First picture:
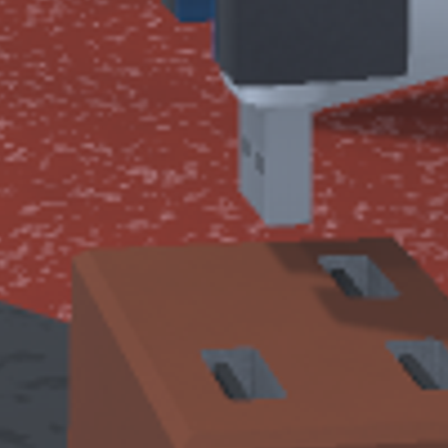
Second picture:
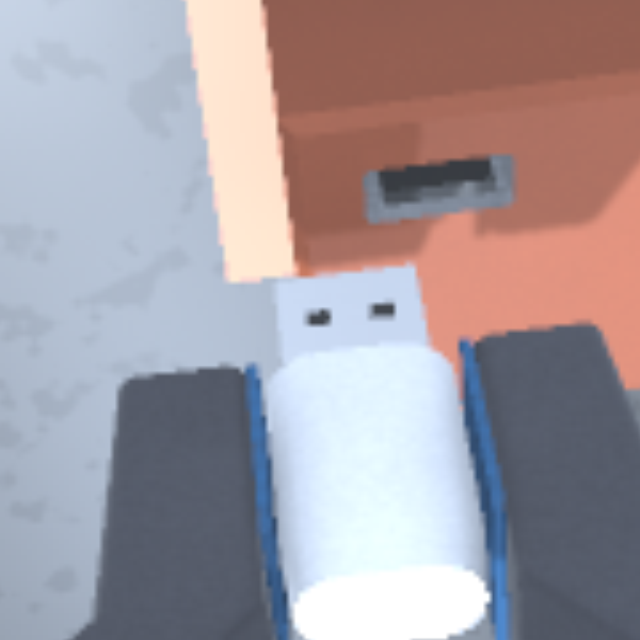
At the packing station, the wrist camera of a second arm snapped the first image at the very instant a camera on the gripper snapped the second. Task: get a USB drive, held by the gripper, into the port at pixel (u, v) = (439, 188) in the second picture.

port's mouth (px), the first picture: (358, 276)
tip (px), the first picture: (275, 208)
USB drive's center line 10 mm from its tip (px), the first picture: (274, 111)
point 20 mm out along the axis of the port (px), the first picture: (367, 76)
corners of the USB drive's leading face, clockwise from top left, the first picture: (240, 193), (283, 189), (312, 224), (267, 228)
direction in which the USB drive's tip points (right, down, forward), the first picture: [0.01, 0.97, 0.25]
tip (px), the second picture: (346, 291)
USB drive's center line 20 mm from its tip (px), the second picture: (369, 454)
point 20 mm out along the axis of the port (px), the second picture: (473, 332)
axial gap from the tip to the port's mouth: 4 mm
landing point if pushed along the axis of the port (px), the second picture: (341, 261)
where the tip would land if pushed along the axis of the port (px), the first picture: (274, 250)

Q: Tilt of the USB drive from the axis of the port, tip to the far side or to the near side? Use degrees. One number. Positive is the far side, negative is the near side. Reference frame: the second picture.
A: -2.7

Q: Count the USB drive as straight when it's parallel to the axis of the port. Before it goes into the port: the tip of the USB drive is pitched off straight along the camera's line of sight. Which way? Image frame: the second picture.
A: Toward the lens

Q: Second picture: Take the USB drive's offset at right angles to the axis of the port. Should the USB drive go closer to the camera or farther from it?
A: Closer

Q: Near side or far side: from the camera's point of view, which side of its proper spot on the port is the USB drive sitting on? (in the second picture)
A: Far side

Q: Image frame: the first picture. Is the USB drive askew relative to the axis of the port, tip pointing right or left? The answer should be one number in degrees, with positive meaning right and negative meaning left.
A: 2.7
